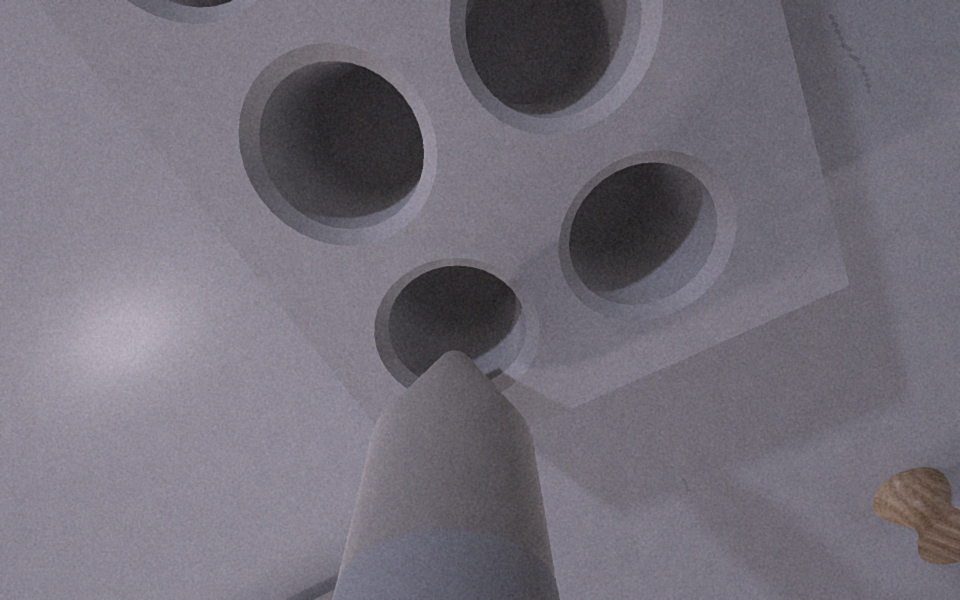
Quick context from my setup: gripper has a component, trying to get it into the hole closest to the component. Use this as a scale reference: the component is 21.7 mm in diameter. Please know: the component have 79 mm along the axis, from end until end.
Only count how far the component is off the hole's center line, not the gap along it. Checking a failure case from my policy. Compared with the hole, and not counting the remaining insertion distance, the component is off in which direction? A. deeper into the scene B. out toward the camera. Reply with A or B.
A
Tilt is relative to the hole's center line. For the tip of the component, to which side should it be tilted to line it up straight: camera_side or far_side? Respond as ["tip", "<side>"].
["tip", "far_side"]
